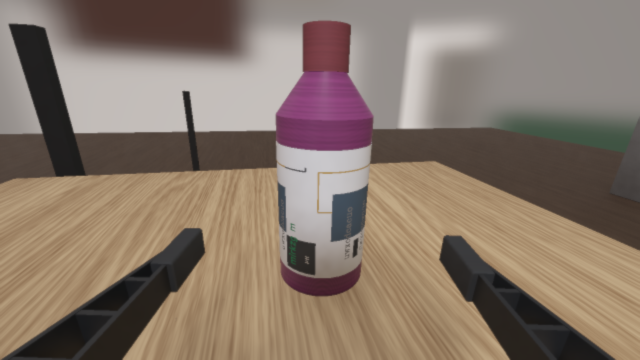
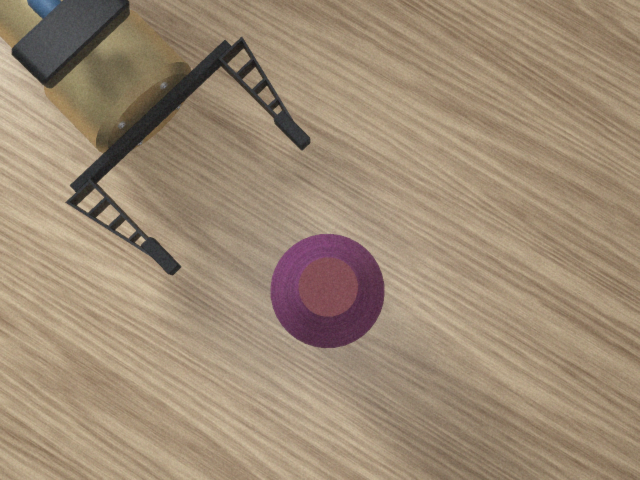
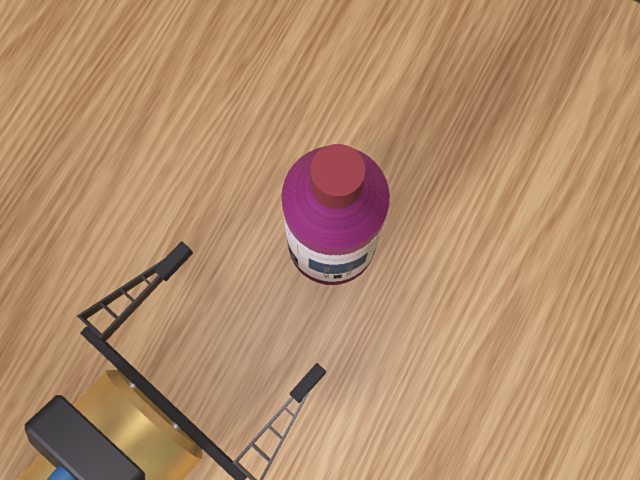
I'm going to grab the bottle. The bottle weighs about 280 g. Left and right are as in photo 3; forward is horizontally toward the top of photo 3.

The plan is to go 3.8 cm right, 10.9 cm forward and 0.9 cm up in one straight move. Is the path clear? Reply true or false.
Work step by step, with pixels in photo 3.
Path of the gripper's tip: (253, 306) to (315, 131)
Height above the table: 6.8 cm to 7.7 cm
After 6.5 cm, a finger hits the bottle at (351, 259).
Answer: false
